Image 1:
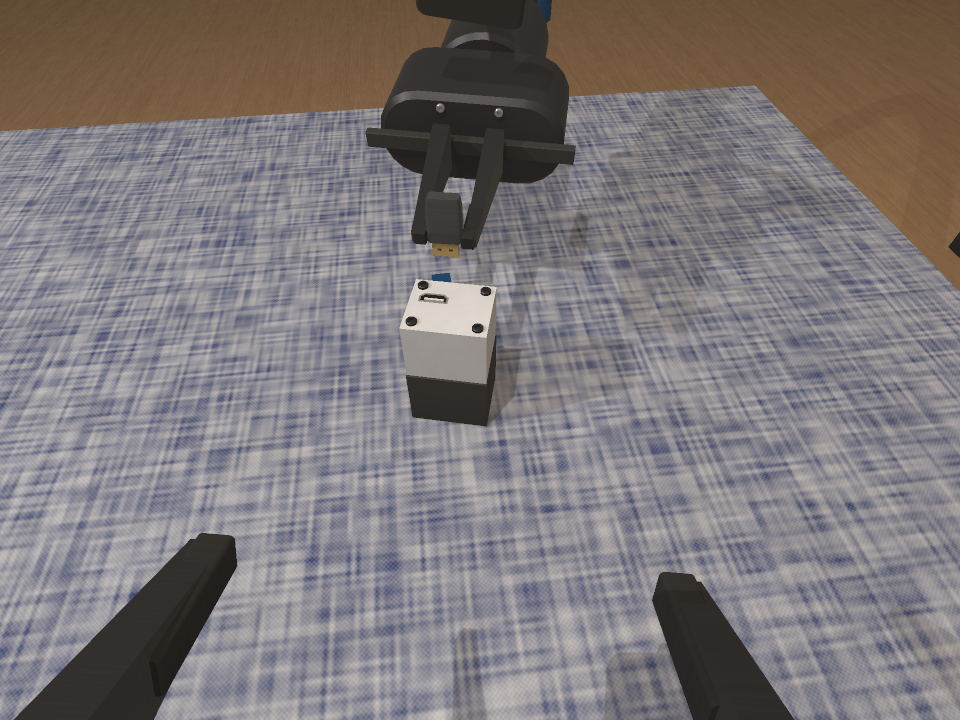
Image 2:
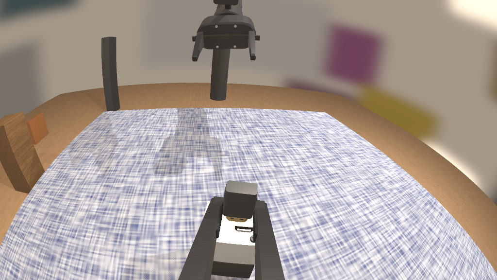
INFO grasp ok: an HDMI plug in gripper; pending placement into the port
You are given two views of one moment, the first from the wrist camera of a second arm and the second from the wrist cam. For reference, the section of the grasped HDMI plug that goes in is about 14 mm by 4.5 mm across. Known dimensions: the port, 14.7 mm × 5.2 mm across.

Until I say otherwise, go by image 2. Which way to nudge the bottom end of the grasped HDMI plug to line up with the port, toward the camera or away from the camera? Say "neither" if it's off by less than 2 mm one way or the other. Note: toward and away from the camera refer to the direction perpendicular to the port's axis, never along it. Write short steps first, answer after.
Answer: Image 2: lower end at [236, 218], port at [244, 229]
Image 1: lower end at [446, 254], port at [433, 298]
Let g be the gap along the axis, d the offset away from image 2's camera, and s the offset to the right in image 2
s ≈ -6.3 mm
In image 2 it looks 6.1 mm out along the axis: 0.56 g + 0.83 d + 0.03 s = 6.1
In image 1 it looks 22.6 mm out along the axis: 0.74 g - 0.64 d + 0.22 s = 22.6
Solving: g = 24.6 mm, d = -9.0 mm
Answer: away
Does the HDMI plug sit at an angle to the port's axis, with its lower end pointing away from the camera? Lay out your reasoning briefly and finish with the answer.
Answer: If it were straight, the HDMI plug would be seen about 37° from end-on
It's seen about 30° from end-on
Its back end leans 37 - 30 = 7° toward the camera, so its lower end points away from the camera
Answer: yes
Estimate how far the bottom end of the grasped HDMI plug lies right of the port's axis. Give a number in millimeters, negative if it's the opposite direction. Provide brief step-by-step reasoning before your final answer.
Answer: Lower end at [236, 218], port at [244, 229]
Gap along the axis ≈ 24.8 mm
Pushed straight in, it lands at [234, 237]
Its miss has a component of 8.2 px left
Scale that way ≈ 1.29 px/mm
Offset = 8.2 / 1.29 = 6.4 mm
Answer: -6.4
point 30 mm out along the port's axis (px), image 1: [429, 255]
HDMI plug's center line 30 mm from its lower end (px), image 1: [443, 203]
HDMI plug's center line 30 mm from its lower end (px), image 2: [241, 191]
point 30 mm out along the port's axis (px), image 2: [248, 205]
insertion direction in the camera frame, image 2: [-0.11, 0.88, 0.47]
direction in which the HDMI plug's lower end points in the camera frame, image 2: [-0.13, 0.81, 0.57]
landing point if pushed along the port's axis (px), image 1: [448, 289]
